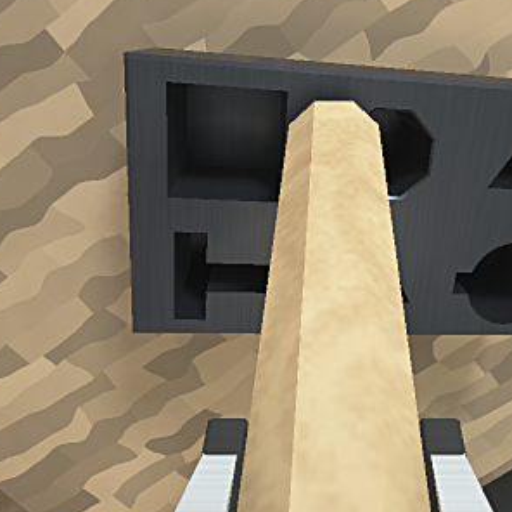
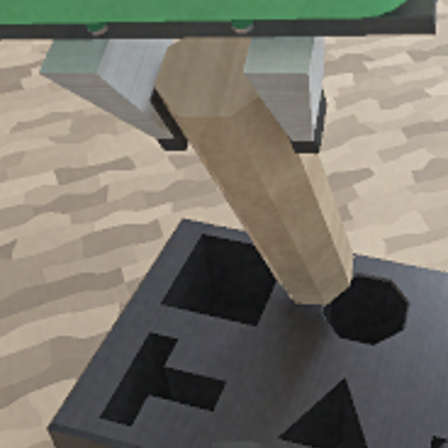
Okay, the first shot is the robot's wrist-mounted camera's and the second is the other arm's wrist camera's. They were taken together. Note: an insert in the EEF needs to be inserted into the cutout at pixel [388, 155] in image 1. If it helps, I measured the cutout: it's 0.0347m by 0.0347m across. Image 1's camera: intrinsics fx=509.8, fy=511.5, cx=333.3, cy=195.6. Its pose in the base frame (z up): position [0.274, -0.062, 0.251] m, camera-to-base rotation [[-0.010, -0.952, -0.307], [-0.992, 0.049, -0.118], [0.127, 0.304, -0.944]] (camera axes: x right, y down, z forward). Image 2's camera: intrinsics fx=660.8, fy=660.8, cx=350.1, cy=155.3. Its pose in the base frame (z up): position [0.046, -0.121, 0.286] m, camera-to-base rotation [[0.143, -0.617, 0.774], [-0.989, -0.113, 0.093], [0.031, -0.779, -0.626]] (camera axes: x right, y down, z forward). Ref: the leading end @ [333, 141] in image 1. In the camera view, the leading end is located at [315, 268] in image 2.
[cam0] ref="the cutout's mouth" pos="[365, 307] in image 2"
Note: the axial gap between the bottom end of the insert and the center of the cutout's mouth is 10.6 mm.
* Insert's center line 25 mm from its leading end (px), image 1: [333, 181]
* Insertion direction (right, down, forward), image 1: [-0.13, -0.30, 0.94]
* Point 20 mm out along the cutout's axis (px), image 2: [367, 276]
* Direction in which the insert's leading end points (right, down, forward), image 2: [0.14, 0.53, 0.84]
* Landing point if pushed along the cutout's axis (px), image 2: [315, 284]
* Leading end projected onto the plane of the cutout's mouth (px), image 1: [330, 135]
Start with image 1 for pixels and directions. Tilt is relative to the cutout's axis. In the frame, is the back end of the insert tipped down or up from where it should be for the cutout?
down
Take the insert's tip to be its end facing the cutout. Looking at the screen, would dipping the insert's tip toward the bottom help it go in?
Yes
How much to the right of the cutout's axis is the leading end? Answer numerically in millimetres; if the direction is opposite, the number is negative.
-23
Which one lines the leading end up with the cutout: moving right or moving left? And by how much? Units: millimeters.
23 mm right
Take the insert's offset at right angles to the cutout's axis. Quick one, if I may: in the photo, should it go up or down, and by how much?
Down, 8 mm
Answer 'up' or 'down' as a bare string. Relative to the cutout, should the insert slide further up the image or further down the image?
down
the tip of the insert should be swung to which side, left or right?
left
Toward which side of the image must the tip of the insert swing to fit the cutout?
Left
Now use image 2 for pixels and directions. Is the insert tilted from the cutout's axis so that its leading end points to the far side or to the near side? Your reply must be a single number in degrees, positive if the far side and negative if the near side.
19
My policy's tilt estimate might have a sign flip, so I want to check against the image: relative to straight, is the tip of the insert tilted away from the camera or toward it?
The tip is tilted away from the camera.
